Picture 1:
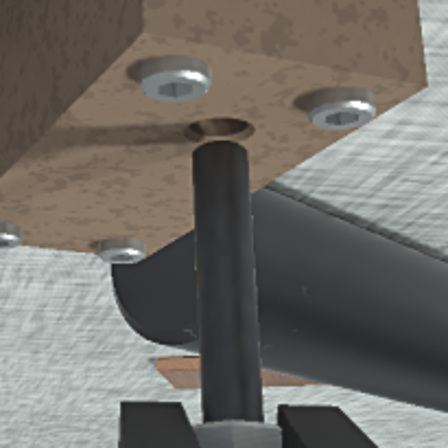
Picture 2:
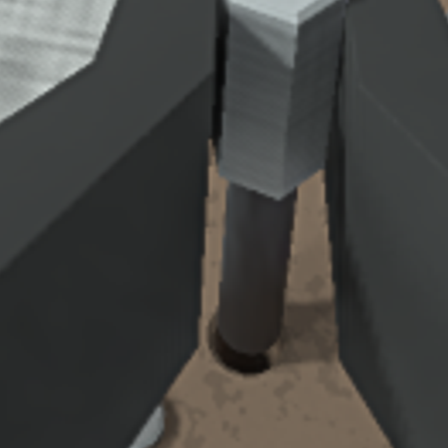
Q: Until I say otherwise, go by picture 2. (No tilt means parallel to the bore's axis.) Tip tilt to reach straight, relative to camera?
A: 2° toward the camera.

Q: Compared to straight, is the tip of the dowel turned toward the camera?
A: No
